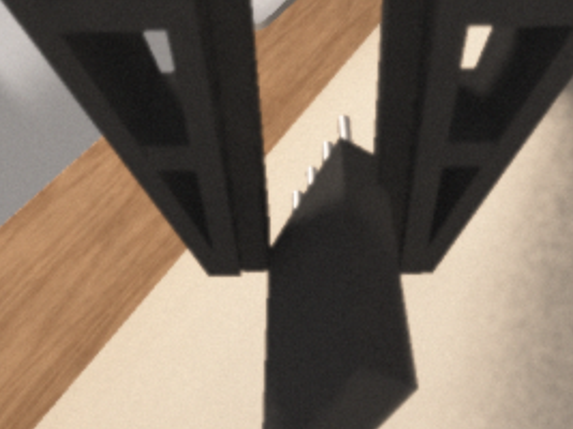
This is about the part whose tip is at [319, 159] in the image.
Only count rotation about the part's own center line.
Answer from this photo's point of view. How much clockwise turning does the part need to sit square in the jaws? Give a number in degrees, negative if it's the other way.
-30.3
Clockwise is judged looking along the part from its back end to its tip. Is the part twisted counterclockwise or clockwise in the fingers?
Clockwise
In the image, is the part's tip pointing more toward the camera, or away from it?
Away
